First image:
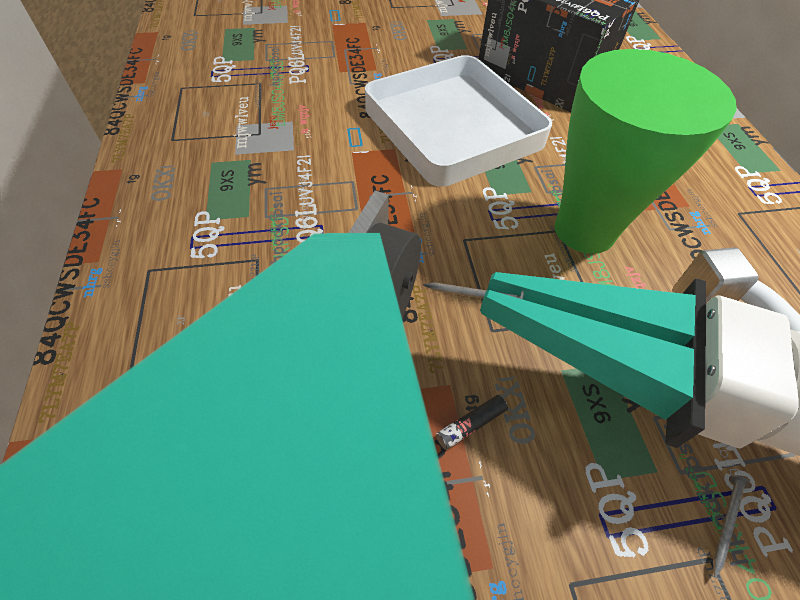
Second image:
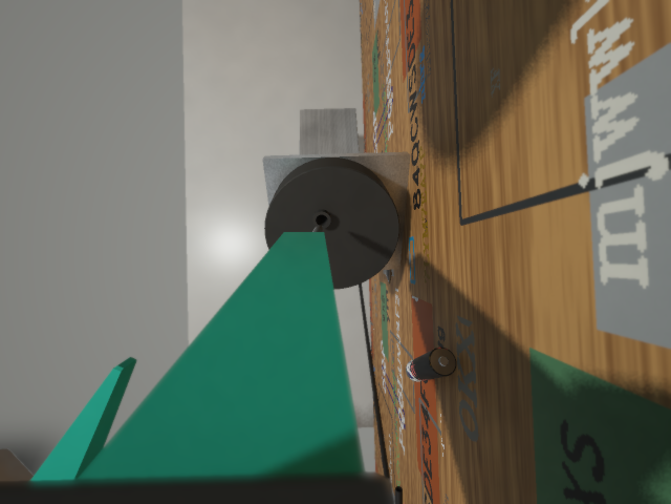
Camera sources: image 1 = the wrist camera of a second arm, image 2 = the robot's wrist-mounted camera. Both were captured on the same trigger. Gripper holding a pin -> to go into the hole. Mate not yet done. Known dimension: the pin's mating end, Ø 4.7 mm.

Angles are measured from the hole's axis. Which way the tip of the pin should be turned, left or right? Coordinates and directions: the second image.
It should be turned to the left.

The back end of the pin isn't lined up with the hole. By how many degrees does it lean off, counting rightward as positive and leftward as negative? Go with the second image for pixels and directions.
-9.7°

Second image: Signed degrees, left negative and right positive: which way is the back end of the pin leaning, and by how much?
-9.7°
